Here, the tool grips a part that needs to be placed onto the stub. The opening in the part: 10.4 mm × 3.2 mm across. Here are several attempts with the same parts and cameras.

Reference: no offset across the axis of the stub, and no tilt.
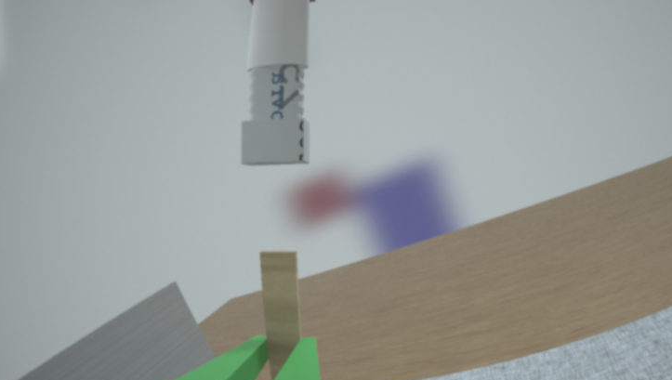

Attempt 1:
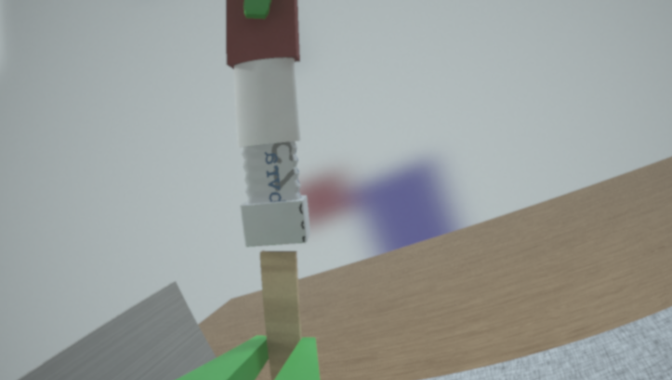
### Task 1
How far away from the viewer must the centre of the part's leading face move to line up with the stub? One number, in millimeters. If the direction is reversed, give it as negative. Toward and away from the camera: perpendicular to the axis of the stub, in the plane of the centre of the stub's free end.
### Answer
-2

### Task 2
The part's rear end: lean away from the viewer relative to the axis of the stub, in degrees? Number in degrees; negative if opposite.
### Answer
-5

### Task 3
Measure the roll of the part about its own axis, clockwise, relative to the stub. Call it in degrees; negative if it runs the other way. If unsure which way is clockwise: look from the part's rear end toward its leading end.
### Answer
-2
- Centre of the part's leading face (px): (278, 240)
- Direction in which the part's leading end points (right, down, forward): [0.06, 0.97, 0.22]

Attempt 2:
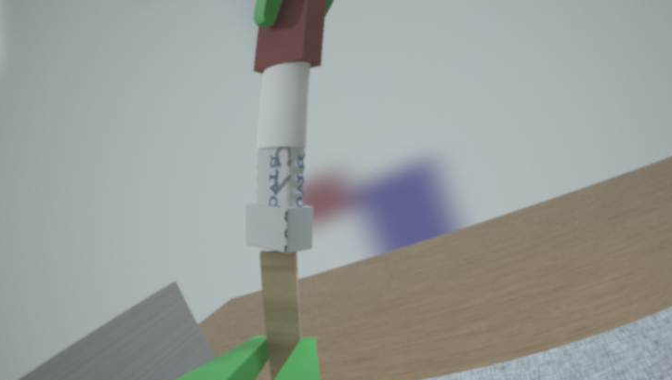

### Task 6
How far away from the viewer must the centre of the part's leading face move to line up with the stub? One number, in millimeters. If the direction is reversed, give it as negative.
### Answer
0

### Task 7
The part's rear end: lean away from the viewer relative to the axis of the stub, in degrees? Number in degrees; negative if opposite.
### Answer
-1

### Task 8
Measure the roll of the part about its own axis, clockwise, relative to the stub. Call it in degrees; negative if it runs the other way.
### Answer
33
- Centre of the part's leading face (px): (278, 246)
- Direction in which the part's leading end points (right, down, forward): [-0.04, 0.99, 0.11]

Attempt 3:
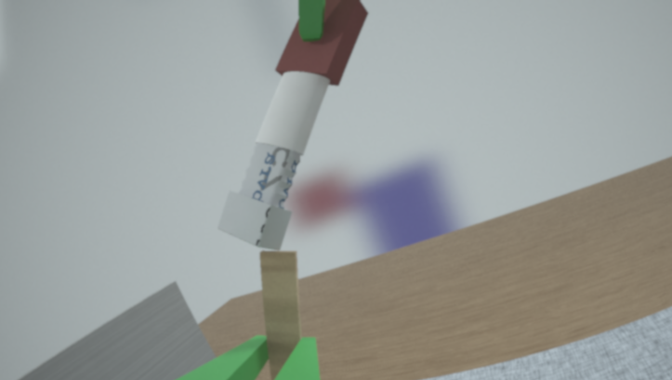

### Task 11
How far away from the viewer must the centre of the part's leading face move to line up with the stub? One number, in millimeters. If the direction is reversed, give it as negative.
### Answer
-3

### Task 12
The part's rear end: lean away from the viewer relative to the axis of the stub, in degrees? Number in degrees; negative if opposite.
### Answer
2

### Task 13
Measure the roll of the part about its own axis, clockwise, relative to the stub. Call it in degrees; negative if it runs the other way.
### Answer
25
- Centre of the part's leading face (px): (247, 239)
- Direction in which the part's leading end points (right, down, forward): [-0.31, 0.95, -0.03]

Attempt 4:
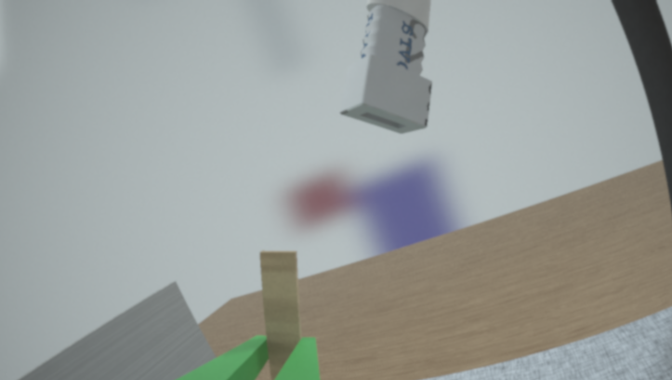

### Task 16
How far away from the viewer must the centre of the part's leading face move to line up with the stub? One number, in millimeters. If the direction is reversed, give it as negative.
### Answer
21

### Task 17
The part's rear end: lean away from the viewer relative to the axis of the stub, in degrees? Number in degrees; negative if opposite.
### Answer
7

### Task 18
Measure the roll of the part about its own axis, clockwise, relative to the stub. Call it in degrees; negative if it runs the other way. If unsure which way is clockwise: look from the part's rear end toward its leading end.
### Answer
-31
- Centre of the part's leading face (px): (383, 120)
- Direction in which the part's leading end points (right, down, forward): [-0.14, 0.99, -0.03]

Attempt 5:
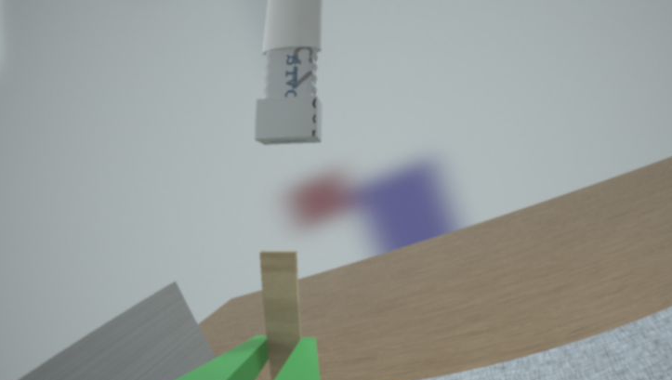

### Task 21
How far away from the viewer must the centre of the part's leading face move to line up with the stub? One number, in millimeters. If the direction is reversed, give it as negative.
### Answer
-2

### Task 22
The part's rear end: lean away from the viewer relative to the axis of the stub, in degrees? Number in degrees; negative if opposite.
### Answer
2

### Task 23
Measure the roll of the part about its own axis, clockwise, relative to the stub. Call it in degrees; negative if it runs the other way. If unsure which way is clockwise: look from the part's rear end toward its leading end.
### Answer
2
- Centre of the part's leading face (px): (288, 141)
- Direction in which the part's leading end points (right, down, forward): [0.01, 1.00, 0.07]

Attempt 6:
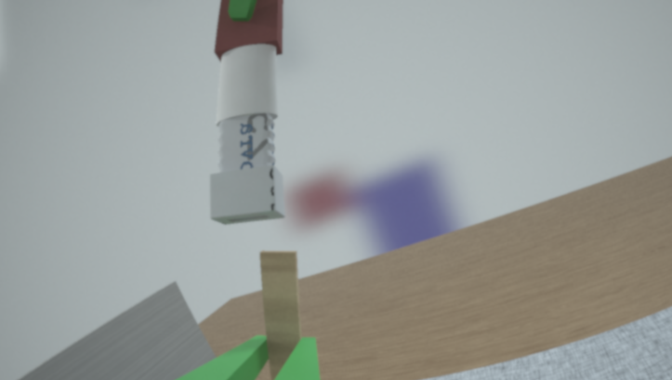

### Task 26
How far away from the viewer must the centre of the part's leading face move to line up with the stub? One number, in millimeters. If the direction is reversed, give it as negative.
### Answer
7

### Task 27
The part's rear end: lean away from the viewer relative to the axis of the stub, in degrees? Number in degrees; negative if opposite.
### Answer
15

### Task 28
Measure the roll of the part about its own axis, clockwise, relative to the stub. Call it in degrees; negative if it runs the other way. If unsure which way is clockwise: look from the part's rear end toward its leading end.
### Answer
0
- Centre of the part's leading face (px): (248, 218)
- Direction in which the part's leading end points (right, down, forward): [0.11, 0.98, -0.14]

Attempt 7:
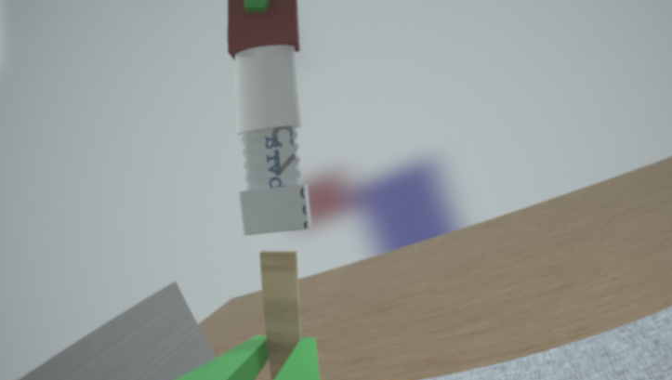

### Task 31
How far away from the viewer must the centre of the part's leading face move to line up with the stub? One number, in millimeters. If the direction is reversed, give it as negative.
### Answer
2

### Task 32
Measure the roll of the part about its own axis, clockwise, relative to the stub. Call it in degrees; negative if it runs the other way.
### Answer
-4
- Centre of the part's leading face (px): (278, 230)
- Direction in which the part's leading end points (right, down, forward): [0.09, 0.99, 0.12]
